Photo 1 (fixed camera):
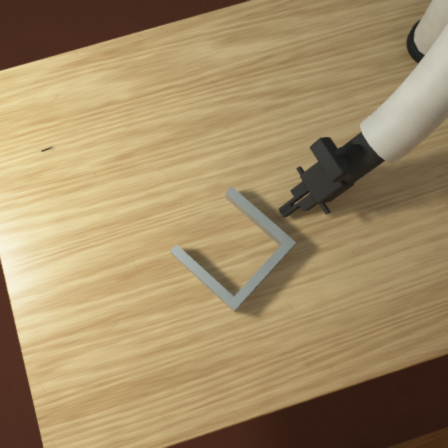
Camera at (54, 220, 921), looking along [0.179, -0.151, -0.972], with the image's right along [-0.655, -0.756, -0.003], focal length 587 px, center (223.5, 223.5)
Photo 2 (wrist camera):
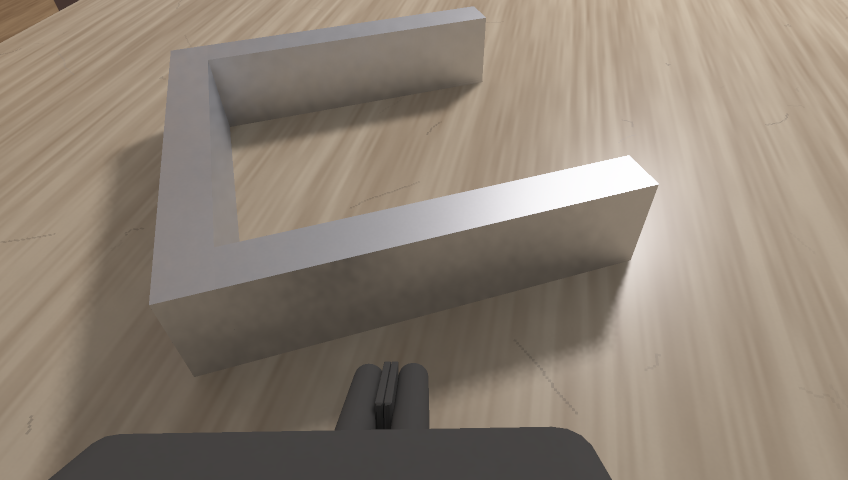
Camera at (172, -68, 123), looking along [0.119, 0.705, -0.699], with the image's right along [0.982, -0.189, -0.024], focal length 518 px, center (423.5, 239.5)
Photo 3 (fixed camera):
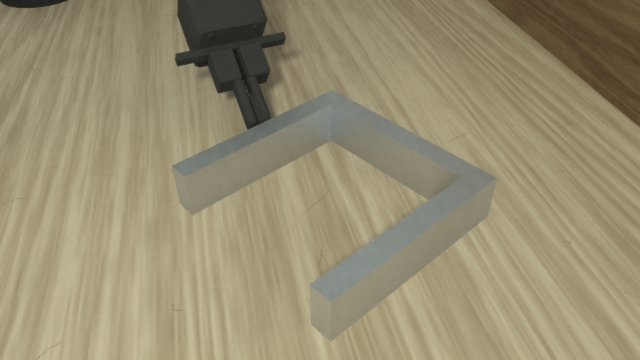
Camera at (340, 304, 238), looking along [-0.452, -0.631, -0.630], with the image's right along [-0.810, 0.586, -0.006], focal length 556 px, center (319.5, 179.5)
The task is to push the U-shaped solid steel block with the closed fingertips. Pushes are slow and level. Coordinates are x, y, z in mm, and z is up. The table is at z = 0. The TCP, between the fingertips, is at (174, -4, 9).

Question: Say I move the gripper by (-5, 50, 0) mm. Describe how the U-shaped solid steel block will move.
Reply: It slides along with almost no turn.
